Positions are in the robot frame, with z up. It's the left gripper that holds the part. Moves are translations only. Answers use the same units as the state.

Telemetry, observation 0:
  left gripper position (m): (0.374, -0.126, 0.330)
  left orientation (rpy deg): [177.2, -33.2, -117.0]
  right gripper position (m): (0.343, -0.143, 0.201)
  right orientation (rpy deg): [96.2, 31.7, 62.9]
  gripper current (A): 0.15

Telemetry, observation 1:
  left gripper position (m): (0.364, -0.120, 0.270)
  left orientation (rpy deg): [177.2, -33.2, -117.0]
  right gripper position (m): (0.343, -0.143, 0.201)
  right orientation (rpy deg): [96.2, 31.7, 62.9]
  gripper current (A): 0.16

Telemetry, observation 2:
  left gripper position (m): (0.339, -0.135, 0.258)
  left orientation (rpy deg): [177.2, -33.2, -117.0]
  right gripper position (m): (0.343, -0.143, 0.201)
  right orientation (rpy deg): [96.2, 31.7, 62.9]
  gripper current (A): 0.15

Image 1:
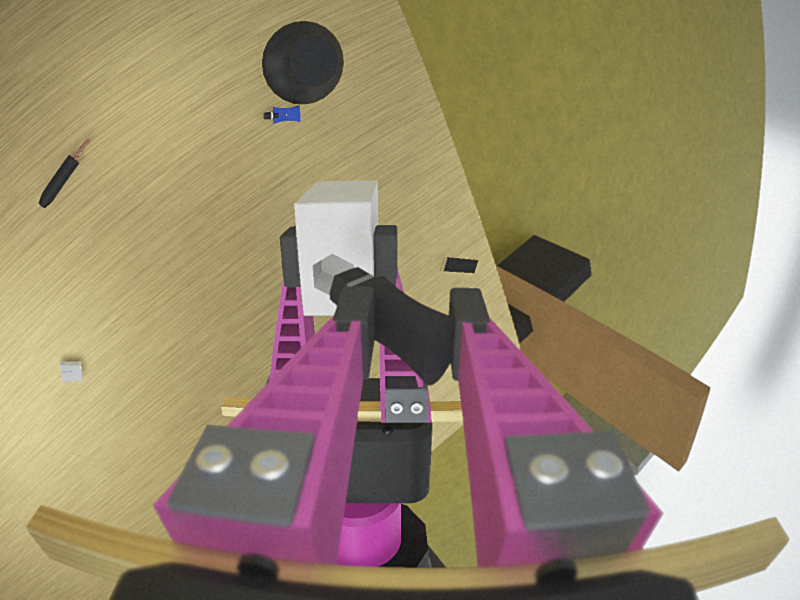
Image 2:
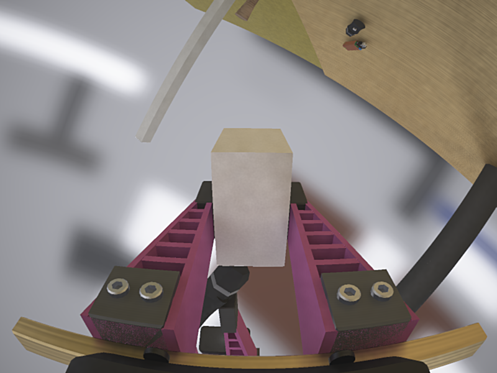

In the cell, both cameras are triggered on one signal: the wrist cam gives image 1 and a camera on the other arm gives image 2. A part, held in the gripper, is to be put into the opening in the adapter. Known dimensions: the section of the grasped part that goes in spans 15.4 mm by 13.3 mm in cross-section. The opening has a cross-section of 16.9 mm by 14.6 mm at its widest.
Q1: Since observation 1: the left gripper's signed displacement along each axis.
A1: (-0.025, -0.015, -0.012)
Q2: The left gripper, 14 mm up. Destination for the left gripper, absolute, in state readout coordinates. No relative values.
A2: (0.339, -0.135, 0.272)
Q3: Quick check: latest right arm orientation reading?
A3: [96.2, 31.7, 62.9]
